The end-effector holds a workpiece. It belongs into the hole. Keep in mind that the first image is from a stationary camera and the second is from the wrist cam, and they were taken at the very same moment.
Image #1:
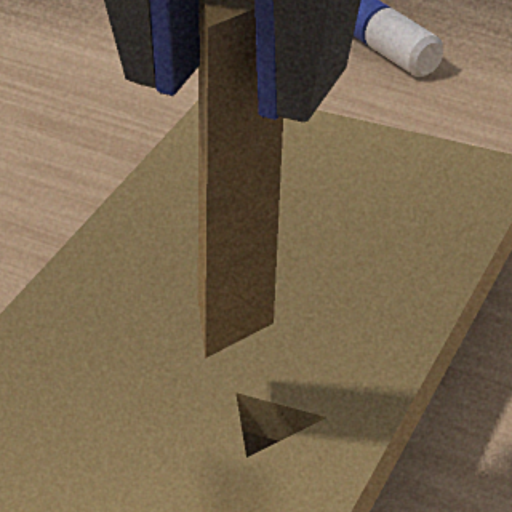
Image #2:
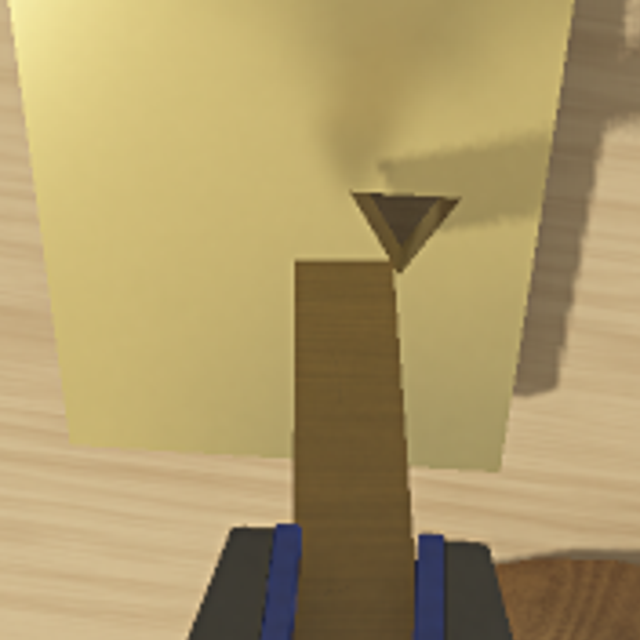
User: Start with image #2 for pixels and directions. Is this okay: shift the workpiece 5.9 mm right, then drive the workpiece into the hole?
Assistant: Not yet. Tilt the workpiece's rear end 5° left and 7° closer to the camera, pivoting on its tip. Then make that move, and push it straight in.
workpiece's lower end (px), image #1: (225, 326)
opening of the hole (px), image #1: (269, 422)
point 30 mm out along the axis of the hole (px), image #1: (271, 215)
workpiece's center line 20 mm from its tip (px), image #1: (228, 199)
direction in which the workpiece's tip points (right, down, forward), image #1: [-0.08, 0.72, 0.69]
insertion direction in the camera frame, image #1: [-0.05, 0.81, 0.58]
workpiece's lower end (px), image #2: (343, 280)
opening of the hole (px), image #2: (403, 222)
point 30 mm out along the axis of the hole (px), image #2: (397, 400)
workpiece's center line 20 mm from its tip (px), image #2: (347, 429)
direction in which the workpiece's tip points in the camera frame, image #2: [-0.01, -0.73, 0.68]
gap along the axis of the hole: 12.4 mm
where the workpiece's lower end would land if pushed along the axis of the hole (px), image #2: (349, 215)
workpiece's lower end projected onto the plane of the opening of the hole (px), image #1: (226, 407)
